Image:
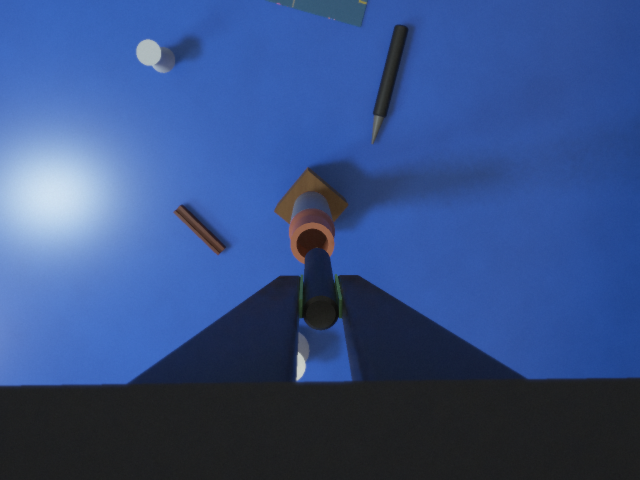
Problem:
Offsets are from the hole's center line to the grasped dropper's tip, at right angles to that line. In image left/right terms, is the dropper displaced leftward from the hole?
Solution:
No
